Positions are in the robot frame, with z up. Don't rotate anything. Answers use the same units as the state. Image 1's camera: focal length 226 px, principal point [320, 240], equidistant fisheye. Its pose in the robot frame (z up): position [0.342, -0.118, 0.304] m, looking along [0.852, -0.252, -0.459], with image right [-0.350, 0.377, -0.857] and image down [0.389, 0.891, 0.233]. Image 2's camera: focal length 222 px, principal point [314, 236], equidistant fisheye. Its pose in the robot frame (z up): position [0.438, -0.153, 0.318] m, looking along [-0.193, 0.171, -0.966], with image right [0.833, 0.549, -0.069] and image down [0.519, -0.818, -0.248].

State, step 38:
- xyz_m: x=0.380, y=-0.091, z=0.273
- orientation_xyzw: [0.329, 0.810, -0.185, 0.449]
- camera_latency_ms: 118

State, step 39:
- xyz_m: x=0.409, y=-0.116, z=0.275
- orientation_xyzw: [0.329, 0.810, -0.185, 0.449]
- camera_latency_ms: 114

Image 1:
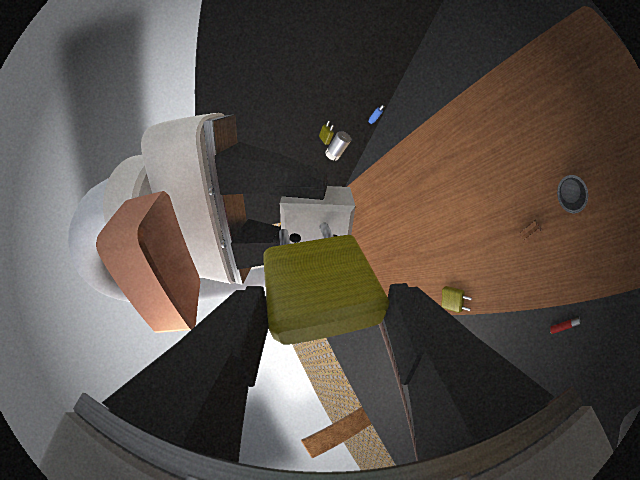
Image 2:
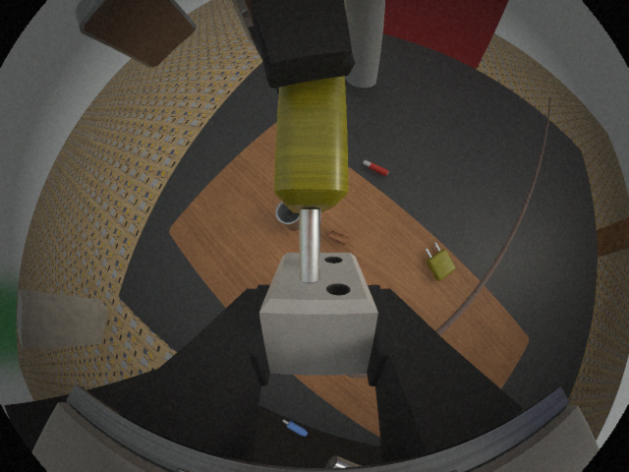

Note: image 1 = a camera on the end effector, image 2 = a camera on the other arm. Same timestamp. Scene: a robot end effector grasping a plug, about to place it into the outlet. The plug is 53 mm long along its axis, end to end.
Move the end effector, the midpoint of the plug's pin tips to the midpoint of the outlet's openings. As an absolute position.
x=0.415, y=-0.112, z=0.269
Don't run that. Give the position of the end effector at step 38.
x=0.380, y=-0.091, z=0.273
